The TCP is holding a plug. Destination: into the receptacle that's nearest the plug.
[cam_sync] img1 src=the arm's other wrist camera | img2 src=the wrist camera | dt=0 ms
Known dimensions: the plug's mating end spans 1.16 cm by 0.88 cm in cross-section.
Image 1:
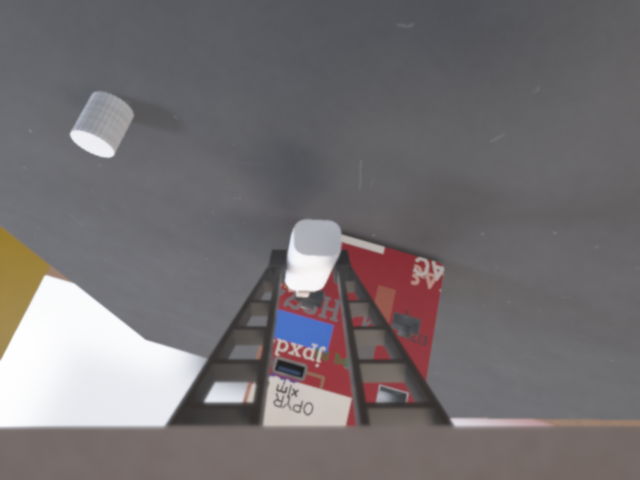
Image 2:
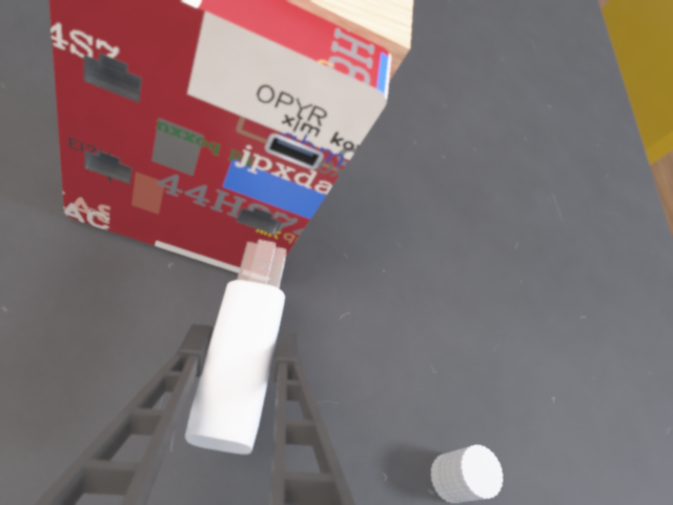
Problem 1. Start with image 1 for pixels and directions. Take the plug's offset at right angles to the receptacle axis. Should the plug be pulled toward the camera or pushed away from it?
pulled
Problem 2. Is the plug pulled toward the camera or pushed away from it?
pushed
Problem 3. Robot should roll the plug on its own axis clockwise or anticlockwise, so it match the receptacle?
clockwise
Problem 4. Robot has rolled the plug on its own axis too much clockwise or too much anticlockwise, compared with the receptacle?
anticlockwise
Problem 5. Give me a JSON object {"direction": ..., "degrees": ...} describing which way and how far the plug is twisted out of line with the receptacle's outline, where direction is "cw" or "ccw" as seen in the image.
{"direction": "ccw", "degrees": 15}
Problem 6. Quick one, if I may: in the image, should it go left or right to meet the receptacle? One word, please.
right
